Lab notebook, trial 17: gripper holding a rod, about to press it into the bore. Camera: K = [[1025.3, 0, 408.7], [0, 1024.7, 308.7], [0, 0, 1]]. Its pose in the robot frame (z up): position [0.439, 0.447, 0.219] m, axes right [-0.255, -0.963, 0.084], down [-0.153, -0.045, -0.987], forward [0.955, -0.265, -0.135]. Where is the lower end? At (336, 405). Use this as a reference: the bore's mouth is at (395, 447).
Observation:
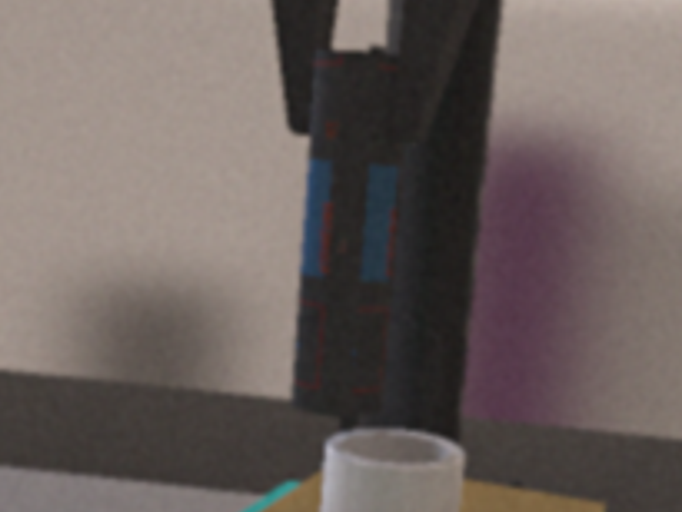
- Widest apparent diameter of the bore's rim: 109 px
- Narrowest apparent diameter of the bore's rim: 29 px
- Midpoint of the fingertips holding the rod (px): (353, 139)
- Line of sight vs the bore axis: 74.5°
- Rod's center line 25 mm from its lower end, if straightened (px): (344, 300)
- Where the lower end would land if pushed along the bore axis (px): (334, 434)
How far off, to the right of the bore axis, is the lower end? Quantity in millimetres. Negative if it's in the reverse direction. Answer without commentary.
-14.5
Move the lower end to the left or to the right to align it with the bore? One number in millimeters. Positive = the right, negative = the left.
+14.5
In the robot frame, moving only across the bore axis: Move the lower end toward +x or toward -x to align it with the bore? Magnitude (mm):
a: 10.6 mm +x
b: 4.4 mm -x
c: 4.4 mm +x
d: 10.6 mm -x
d
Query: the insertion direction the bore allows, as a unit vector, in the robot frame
[0.00, 0.00, -1.00]
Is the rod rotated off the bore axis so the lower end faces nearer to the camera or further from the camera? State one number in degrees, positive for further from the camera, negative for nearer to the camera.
0.0
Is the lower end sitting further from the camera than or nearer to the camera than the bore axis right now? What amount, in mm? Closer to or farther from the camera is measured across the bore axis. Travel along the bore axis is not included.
Unclear from this view: probably between 5.0 mm further and 17.0 mm further. I'd look again from closer, or from another side.
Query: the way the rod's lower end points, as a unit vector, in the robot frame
[0.00, 0.00, -1.00]
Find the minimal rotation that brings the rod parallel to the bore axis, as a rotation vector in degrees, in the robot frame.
[0, 0, 0]
